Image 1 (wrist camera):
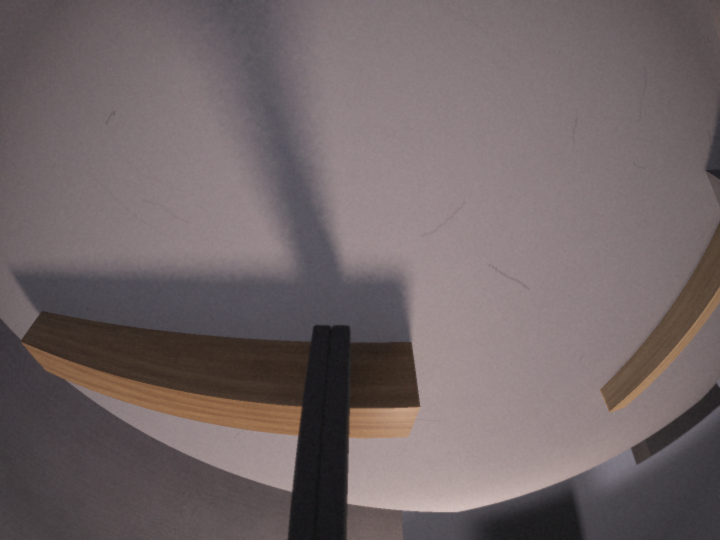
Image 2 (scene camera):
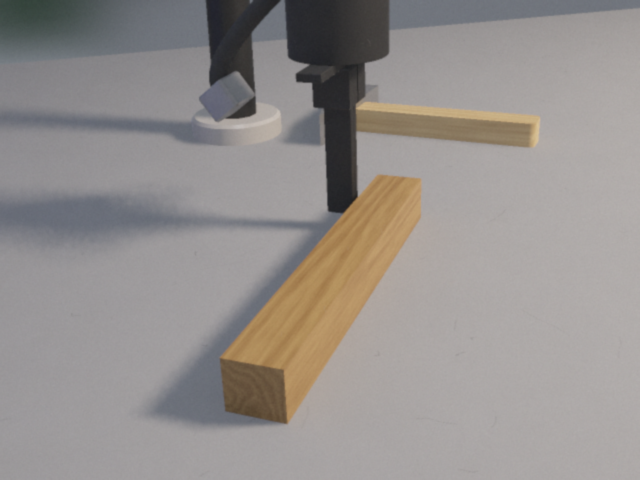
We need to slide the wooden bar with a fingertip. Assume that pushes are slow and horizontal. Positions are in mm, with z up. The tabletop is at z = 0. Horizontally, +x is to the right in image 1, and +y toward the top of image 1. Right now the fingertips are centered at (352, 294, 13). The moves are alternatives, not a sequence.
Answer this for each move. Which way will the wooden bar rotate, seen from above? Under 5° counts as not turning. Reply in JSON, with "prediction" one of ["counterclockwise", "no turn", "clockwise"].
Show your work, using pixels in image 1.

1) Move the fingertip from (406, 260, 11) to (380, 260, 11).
Center of mass: (155, 372)
Path: (456, 380) to (401, 383)
The line of the push goes through the center of mass.
That leaves almost no lever to turn it.
Answer: {"prediction": "no turn"}

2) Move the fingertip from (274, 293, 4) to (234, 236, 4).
Center of mass: (155, 372)
Path: (167, 317) to (158, 374)
Looking along the push, its line passes 1 mm right of the center of mass.
That leaves almost no lever to turn it.
Answer: {"prediction": "no turn"}
